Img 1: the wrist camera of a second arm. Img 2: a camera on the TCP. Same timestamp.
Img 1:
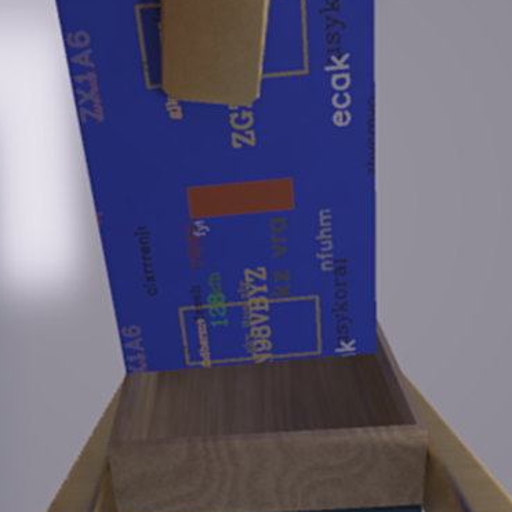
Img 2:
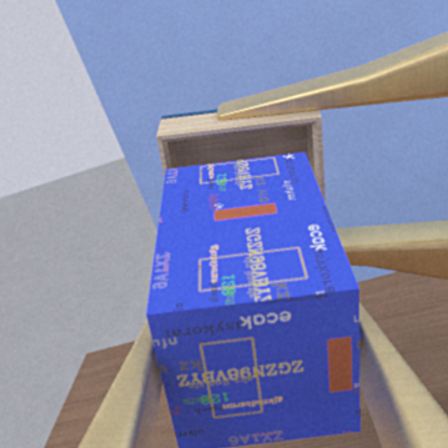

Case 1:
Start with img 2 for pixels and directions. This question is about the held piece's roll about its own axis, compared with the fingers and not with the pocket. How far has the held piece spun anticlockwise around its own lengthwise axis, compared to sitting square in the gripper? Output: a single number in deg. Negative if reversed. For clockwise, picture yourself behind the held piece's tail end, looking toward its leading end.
4

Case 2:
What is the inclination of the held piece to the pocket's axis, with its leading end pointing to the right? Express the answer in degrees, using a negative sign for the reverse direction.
-1

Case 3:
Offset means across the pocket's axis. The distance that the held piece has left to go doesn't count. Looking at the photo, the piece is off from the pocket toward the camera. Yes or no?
No

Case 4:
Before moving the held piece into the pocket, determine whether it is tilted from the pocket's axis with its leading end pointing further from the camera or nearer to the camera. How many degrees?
nearer, 2 degrees

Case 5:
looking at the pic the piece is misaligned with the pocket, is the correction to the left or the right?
to the right

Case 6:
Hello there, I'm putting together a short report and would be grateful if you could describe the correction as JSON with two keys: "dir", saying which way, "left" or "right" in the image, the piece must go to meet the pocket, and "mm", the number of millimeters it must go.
{"dir": "right", "mm": 2.9}
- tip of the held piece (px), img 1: (246, 299)
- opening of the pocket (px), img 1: (258, 346)
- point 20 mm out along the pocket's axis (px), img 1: (254, 279)
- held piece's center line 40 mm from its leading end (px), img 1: (232, 153)
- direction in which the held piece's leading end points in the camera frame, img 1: [0.09, 0.93, 0.36]
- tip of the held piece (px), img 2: (242, 219)
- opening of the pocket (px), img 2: (247, 199)
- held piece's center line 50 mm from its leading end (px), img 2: (252, 299)
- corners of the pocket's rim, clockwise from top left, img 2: (166, 143), (312, 126), (319, 249), (188, 264)
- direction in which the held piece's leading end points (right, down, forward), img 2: [-0.05, -0.45, 0.89]
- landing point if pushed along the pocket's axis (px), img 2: (241, 205)
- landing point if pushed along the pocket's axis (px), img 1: (248, 340)

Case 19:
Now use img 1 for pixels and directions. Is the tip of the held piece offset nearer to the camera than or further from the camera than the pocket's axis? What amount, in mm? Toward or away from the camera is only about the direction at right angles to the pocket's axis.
further, 2.9 mm
